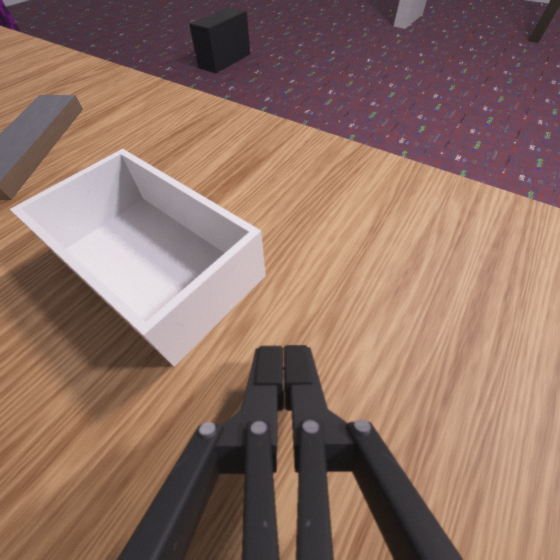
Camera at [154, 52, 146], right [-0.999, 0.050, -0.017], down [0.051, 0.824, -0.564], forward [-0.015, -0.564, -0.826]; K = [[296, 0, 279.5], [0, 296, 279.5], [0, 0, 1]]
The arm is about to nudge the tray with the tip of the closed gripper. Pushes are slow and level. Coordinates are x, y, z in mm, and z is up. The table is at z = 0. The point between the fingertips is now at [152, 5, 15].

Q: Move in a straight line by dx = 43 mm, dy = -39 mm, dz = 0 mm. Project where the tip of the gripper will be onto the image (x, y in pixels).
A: [197, 290]

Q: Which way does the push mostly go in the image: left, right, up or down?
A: left

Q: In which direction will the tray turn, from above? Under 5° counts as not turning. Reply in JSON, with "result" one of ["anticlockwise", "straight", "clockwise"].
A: {"result": "straight"}

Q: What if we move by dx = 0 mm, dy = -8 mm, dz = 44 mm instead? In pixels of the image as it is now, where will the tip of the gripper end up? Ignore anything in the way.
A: [281, 292]

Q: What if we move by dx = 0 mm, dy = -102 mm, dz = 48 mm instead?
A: [271, 133]

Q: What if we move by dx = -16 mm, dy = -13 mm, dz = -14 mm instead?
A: [313, 342]

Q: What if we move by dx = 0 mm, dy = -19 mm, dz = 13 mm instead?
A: [280, 306]

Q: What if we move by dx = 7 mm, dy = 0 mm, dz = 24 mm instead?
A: [264, 337]

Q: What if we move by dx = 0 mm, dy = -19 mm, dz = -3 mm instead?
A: [281, 323]
